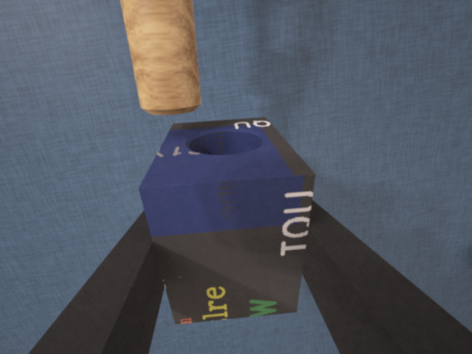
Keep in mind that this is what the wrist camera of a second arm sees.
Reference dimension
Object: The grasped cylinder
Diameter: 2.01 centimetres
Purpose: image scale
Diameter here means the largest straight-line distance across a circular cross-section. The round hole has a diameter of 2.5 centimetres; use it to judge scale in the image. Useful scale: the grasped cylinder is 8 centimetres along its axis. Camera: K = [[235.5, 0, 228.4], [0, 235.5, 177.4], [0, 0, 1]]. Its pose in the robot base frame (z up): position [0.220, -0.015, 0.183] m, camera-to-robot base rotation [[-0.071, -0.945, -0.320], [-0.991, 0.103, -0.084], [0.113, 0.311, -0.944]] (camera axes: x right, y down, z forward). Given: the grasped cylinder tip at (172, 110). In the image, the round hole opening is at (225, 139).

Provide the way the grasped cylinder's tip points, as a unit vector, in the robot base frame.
[-0.99, 0.02, -0.12]
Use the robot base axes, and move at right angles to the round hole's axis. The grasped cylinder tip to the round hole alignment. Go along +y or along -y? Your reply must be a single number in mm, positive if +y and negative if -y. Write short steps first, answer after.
Move right ≈ 16.8 mm, along [0.00, -1.00, -0.02]
Move farther from the camera ≈ -8.6 mm, along [0.16, 0.02, -0.99]
y: 16.8 × -1.0 + -8.6 × 0.02 = -17.0 mm
=> -17.0
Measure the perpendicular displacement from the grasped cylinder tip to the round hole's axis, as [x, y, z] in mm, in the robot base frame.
[-1.4, -16.9, 8.2]
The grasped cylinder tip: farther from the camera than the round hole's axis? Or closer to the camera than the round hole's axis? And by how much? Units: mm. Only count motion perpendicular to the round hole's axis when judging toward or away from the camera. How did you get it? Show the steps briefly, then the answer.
Tip at (172, 110), round hole at (225, 139)
Gap along the axis ≈ 9.2 mm
Pushed straight in, it lands at (176, 136)
Its miss has a component of 7.7 px farther from the camera
Scale that way ≈ 0.89 px/mm
Offset = 7.7 / 0.89 = 8.7 mm
=> 8.7 mm farther
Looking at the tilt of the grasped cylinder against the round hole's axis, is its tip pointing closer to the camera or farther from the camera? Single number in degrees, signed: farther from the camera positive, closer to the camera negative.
-3
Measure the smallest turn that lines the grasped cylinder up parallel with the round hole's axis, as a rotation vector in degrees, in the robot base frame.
[0, -3, 1]
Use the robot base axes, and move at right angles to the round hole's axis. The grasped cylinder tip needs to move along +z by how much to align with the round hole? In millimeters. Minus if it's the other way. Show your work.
Move right ≈ 16.8 mm, along [0.00, -1.00, -0.02]
Move farther from the camera ≈ -8.6 mm, along [0.16, 0.02, -0.99]
z: 16.8 × -0.02 + -8.6 × -0.99 = 8.2 mm
=> 8.2
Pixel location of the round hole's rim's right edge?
(261, 136)
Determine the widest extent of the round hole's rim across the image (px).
75
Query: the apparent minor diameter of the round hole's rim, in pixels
25
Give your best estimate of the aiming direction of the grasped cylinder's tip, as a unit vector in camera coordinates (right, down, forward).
[0.04, 0.90, 0.43]
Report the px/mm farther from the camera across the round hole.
1.0
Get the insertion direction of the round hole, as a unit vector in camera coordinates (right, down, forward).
[0.05, 0.88, 0.47]
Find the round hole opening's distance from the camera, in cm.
8.0 cm
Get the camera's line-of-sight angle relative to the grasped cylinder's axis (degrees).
81
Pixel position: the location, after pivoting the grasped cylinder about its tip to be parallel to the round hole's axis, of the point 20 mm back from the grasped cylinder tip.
(161, 43)
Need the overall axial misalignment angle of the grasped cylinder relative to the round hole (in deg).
3
